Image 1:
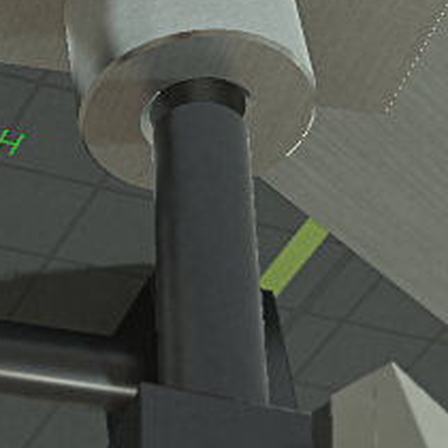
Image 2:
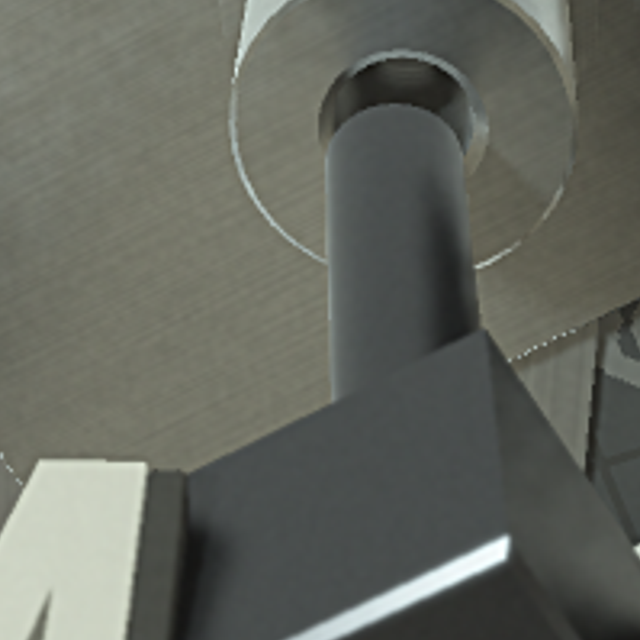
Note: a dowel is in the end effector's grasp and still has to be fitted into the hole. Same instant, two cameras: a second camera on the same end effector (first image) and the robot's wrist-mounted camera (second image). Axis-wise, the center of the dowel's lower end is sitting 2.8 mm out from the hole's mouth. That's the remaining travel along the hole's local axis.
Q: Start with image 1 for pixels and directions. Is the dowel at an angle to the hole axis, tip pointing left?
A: No
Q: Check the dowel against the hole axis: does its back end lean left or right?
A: Left
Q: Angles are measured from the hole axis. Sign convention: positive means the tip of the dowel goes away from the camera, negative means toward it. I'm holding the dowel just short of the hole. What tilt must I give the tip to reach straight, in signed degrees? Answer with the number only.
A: -2
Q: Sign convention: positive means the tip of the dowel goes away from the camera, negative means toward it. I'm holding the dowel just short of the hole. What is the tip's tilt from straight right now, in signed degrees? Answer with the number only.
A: 2
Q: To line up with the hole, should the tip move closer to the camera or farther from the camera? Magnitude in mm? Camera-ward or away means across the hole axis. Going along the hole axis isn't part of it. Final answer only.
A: Farther, 1 mm
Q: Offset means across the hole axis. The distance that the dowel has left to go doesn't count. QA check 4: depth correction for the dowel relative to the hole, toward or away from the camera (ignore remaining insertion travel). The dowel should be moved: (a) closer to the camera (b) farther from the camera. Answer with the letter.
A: b
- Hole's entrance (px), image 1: (198, 117)
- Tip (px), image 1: (200, 135)
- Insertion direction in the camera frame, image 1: [-0.09, -0.67, 0.74]
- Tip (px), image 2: (394, 164)
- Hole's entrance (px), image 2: (402, 128)
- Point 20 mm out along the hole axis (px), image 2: (395, 303)
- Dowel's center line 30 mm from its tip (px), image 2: (416, 503)
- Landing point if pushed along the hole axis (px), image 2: (395, 142)
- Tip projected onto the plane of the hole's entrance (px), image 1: (195, 110)
